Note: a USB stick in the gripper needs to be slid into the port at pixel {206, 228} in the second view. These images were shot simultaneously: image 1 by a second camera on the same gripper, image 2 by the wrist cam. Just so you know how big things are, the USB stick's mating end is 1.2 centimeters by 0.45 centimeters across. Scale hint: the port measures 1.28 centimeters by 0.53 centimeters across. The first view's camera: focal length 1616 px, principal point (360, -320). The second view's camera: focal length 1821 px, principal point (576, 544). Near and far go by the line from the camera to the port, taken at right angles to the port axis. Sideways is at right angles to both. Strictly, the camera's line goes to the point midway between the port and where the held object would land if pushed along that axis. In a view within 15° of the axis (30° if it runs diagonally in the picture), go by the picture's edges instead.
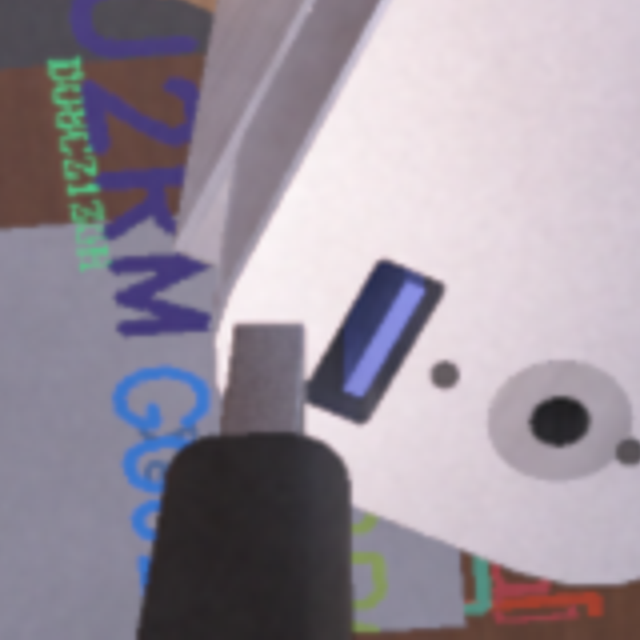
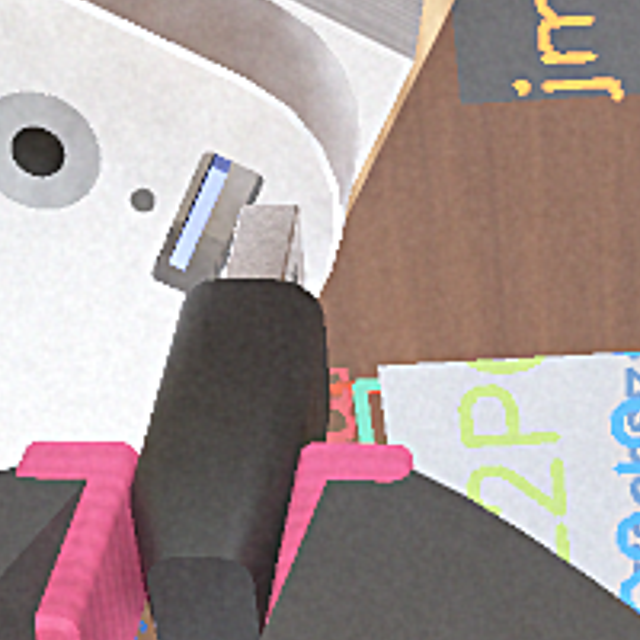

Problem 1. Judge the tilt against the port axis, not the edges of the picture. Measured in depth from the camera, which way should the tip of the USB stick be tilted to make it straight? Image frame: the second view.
Away from the camera

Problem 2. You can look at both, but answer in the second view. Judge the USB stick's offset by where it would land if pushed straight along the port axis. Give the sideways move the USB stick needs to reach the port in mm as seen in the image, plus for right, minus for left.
-6.2 mm

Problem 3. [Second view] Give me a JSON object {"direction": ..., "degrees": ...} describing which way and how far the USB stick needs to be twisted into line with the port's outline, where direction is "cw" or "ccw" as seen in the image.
{"direction": "cw", "degrees": 27}

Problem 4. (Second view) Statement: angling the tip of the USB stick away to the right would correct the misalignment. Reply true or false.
true

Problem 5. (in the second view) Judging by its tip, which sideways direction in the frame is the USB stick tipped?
Left
